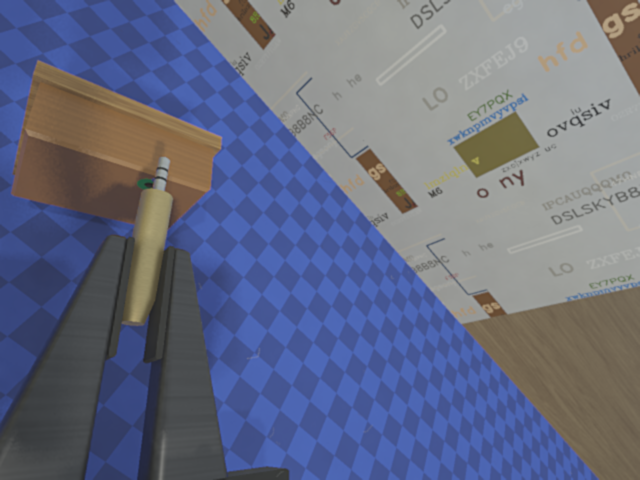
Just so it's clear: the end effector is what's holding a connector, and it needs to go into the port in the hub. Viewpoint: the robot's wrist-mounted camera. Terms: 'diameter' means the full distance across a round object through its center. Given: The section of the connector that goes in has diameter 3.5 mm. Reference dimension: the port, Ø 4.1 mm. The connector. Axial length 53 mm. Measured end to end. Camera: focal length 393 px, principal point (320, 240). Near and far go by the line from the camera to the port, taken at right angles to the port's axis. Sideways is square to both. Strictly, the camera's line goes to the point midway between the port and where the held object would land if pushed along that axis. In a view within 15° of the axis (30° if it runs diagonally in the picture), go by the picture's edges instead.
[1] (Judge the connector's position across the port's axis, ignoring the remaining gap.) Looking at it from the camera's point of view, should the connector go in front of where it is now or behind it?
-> behind
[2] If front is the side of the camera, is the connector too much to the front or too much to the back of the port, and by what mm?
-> Too much to the front, 25.9 mm.
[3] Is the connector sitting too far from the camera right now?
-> No
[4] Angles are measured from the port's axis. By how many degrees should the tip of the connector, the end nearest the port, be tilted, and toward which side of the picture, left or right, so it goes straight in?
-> 2° to the left
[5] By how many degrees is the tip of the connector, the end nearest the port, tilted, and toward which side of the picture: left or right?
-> 2° to the right
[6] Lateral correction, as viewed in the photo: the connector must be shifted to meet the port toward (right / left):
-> Left
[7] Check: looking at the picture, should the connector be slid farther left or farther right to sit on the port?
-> Farther left
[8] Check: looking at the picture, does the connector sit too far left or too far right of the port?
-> Too far right
